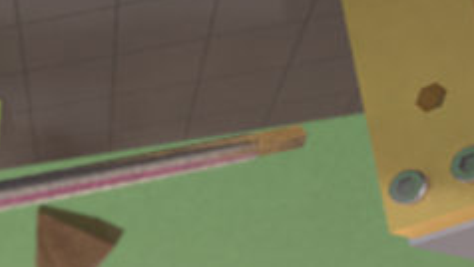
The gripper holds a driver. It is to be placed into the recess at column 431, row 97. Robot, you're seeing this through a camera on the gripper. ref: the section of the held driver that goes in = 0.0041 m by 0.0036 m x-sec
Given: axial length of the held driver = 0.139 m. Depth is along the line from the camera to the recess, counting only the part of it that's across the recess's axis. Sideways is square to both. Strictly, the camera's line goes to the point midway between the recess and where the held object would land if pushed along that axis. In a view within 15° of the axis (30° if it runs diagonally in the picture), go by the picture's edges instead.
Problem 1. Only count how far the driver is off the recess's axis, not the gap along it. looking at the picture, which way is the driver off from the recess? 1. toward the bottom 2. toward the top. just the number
1
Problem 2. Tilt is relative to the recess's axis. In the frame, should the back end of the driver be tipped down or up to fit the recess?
up
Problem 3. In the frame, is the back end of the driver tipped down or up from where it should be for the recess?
down
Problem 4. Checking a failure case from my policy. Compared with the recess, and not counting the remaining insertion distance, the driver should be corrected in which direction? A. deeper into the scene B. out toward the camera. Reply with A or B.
B
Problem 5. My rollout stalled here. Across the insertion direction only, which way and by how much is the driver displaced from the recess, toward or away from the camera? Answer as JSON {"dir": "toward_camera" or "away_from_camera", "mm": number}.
{"dir": "away_from_camera", "mm": 13}
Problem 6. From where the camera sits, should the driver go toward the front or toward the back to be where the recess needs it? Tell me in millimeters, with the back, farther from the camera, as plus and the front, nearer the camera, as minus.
-13 mm
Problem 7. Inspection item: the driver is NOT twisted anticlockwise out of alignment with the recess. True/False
True
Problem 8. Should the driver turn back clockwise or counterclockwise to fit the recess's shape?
counterclockwise
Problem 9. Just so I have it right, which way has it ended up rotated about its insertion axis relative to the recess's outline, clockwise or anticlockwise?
Clockwise
